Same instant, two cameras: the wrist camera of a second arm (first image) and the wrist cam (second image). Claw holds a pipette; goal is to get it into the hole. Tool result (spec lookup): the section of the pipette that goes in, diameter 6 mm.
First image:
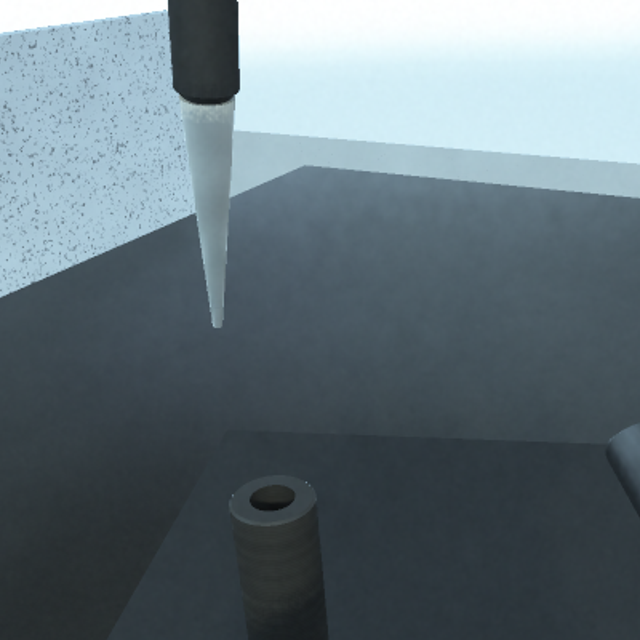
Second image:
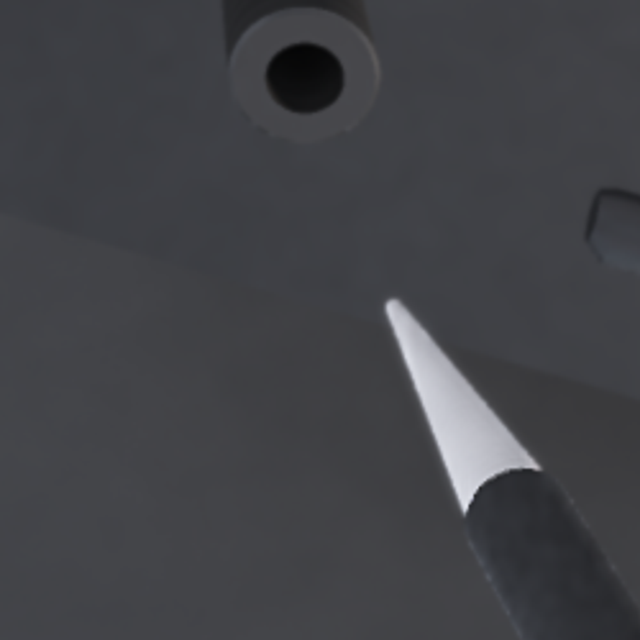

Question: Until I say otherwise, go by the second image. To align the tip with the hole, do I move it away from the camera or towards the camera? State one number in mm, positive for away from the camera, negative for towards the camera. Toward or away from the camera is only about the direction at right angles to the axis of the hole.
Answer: -5.3
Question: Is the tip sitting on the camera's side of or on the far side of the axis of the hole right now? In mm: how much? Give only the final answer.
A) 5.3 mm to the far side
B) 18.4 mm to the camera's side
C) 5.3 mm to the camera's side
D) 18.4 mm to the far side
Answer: A
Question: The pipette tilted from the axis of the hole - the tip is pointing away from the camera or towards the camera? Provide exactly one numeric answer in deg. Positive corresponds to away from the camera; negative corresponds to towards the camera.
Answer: 3
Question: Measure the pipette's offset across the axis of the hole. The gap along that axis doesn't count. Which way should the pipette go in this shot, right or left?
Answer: It should go left.
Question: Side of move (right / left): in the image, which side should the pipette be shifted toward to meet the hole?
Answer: Left
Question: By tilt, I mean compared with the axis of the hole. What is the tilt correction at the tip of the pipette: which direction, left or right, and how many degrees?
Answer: Right, 10°
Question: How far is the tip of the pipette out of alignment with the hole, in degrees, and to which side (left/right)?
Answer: 10 degrees, left
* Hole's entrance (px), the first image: (272, 497)
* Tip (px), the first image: (217, 325)
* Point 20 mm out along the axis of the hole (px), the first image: (258, 378)
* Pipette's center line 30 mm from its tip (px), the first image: (206, 89)
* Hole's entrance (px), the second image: (305, 78)
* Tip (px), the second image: (393, 306)
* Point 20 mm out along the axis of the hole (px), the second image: (322, 187)
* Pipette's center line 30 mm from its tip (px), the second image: (516, 514)
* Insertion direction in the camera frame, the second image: [-0.25, -0.56, 0.79]
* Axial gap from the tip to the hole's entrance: 30.5 mm
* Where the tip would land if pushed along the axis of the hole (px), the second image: (357, 126)
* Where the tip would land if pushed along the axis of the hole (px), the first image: (244, 520)
